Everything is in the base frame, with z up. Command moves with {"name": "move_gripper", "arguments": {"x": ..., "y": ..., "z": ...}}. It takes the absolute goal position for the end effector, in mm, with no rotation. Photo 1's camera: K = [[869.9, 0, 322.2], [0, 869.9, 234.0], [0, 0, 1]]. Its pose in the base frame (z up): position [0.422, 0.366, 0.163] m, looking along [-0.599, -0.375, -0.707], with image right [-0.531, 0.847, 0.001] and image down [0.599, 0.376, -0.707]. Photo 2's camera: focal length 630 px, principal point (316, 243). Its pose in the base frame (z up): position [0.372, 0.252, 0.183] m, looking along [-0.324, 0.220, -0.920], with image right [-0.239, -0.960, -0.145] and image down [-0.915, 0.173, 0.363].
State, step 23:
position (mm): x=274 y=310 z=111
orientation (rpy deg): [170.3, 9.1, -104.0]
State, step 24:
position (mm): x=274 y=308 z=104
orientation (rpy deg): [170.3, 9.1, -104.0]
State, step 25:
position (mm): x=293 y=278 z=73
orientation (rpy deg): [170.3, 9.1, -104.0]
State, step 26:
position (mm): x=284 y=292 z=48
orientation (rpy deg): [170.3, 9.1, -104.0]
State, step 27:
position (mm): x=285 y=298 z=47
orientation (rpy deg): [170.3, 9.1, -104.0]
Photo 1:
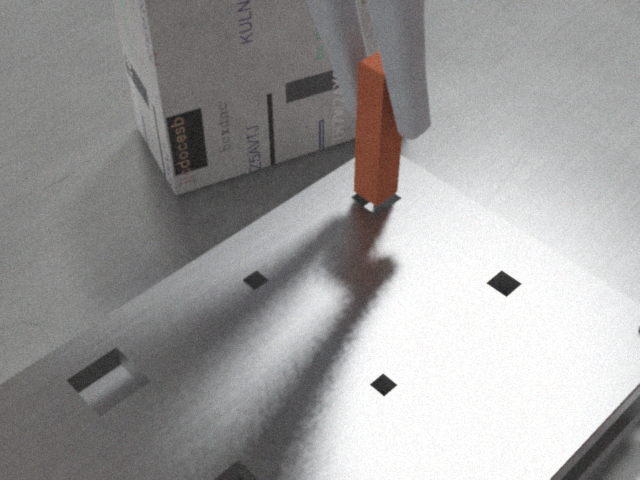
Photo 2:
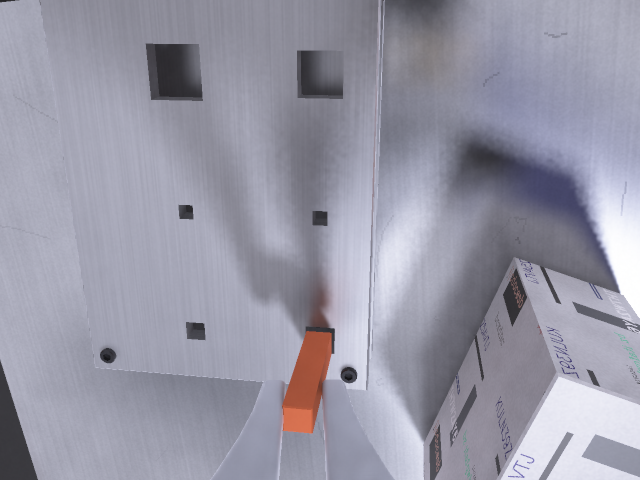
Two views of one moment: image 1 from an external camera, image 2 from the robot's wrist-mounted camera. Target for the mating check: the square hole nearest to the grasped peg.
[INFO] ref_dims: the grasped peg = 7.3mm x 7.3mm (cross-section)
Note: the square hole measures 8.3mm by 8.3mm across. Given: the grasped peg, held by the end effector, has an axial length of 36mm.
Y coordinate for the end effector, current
298
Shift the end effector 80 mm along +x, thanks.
{"name": "move_gripper", "arguments": {"x": 365, "y": 298, "z": 47}}
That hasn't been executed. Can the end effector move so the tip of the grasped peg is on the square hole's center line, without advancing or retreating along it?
{"name": "move_gripper", "arguments": {"x": 285, "y": 298, "z": 47}}
